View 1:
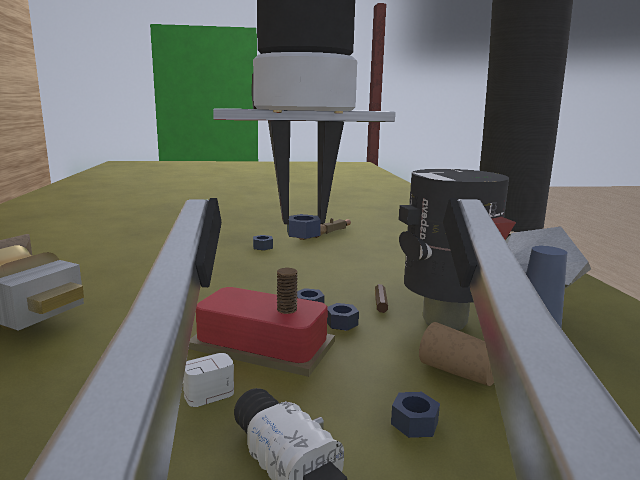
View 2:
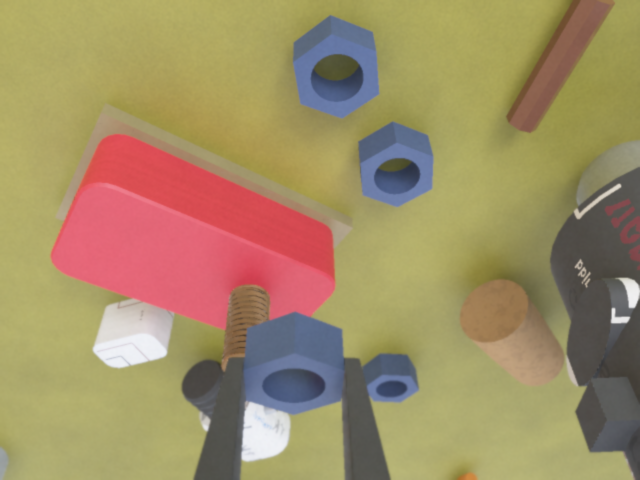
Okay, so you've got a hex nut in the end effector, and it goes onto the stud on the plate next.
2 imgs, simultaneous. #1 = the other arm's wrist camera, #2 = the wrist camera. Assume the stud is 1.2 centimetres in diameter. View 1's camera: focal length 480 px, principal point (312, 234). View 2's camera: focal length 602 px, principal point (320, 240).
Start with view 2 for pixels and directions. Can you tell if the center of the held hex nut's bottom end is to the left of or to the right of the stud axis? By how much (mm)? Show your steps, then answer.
Leading end at (294, 343), stud at (244, 368)
Gap along the axis ≈ 13.2 mm
Pushed straight on, it lands at (295, 295)
Its miss has a component of 47.1 px to the right
Scale that way ≈ 4.16 px/mm
Offset = 47.1 / 4.16 = 11.3 mm
Final answer: Right, 11.3 mm

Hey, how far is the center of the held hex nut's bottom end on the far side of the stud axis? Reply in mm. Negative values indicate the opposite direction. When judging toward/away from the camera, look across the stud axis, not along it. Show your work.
View 2: leading end at (294, 343), stud at (244, 368)
View 1: leading end at (303, 234), stud at (287, 270)
Let g be the gap along the axis, d the offset away from view 2's camera, and s the offset to the right in view 2
s ≈ 11.3 mm
In view 2 it looks -5.6 mm out along the axis: 0.83 g + 0.55 d - 0.02 s = -5.6
In view 1 it looks 22.6 mm out along the axis: 0.94 g - 0.34 d + 0.02 s = 22.6
Solving: g = 13.1 mm, d = -29.6 mm
Final answer: -29.6
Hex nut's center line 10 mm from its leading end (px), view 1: (303, 218)
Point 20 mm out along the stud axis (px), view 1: (287, 236)
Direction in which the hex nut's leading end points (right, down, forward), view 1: [-0.02, 0.96, 0.26]
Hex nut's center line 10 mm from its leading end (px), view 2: (294, 385)
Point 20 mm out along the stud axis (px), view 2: (237, 440)
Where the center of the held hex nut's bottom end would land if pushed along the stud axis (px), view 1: (303, 254)
